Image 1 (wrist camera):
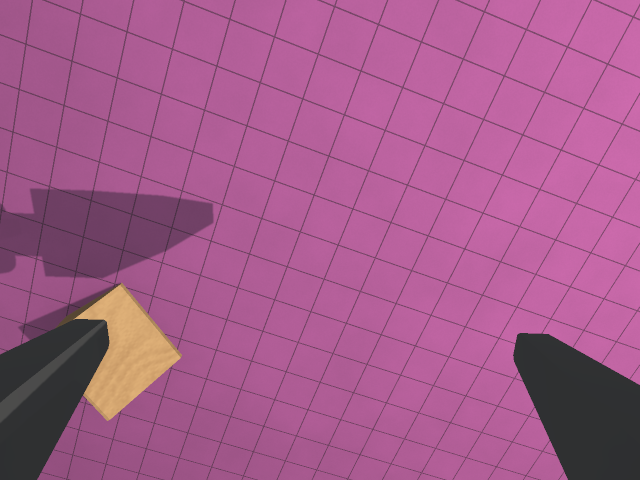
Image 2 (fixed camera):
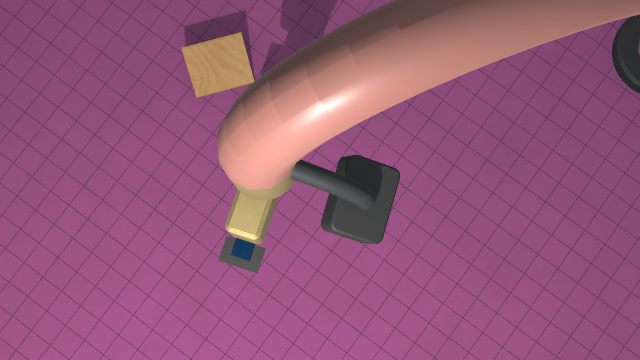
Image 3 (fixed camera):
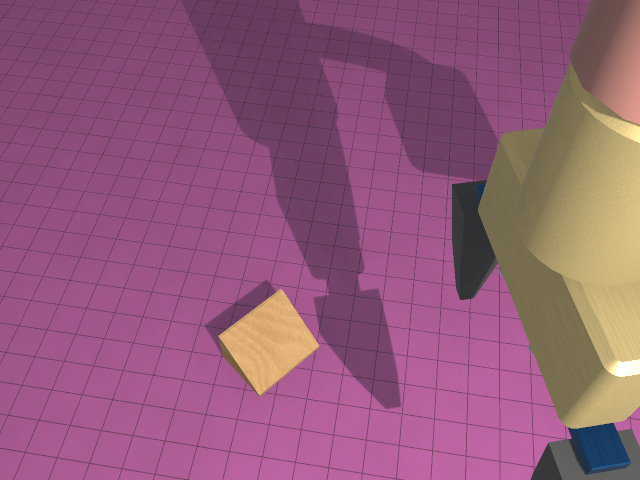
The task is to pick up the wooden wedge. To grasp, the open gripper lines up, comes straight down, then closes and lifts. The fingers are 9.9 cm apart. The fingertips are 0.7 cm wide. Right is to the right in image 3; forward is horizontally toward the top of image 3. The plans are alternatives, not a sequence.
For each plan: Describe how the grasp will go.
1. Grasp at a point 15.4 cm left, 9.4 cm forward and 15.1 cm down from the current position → It slips out as the fingers close.
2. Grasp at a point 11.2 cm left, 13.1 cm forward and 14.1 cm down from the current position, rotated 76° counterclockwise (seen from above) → It slips out as the fingers close.
